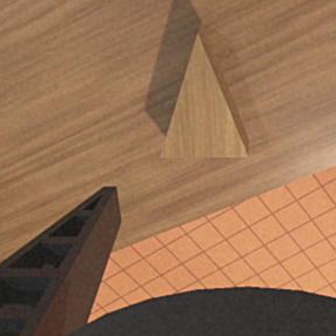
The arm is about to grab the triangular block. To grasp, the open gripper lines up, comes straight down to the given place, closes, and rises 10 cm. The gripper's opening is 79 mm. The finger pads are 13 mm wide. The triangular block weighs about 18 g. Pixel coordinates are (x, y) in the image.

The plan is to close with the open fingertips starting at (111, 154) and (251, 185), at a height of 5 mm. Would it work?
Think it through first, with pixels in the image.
Way in: clear.
Between the pads: nothing. They close 8 mm to the side of it.
Answer: No.
